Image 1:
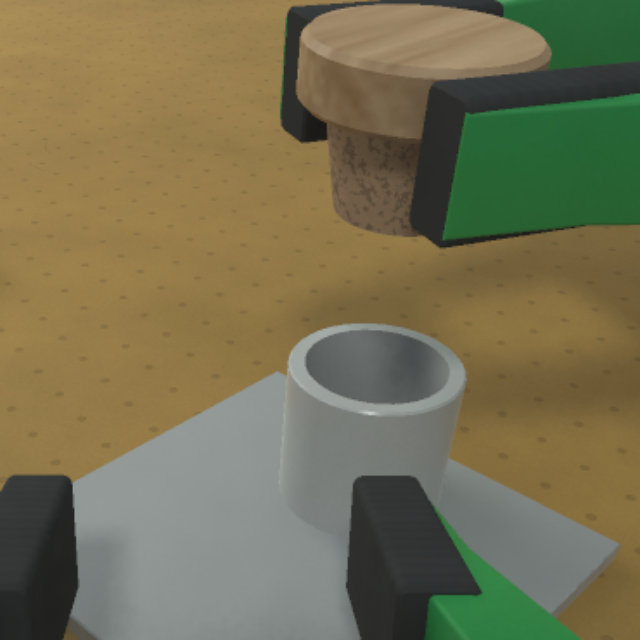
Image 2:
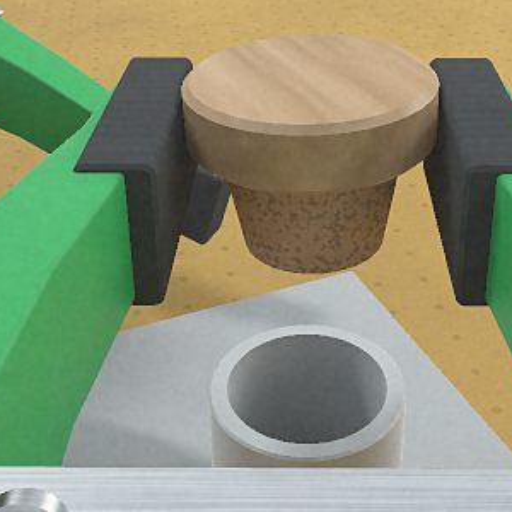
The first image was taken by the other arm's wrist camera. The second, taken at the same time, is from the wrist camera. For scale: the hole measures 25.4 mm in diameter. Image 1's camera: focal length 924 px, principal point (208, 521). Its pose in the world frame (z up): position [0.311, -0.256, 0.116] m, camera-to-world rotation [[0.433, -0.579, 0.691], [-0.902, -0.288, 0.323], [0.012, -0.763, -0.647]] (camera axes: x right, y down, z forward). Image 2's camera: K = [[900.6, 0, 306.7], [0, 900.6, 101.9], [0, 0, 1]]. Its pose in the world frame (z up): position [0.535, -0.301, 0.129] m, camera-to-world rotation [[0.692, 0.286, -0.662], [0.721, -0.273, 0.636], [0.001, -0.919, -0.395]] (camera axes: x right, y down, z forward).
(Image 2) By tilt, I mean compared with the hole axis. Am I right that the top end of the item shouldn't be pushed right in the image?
No
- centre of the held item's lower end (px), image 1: (397, 208)
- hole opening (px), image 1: (376, 364)
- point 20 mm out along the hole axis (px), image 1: (392, 257)
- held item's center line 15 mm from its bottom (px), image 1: (413, 109)
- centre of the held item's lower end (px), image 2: (314, 234)
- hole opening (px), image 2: (307, 384)
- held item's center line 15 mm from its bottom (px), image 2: (311, 142)
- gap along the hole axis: 27.7 mm
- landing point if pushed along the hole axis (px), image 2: (313, 385)
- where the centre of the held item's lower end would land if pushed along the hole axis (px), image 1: (374, 361)
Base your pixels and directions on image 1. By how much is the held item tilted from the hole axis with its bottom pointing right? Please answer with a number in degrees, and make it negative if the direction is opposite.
-1
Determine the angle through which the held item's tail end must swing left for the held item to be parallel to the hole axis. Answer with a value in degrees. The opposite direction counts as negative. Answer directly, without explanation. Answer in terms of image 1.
1
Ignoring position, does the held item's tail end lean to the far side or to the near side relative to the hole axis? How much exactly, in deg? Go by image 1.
1 degree to the near side
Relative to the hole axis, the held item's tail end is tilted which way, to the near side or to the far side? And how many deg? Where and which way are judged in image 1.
1 degree to the near side
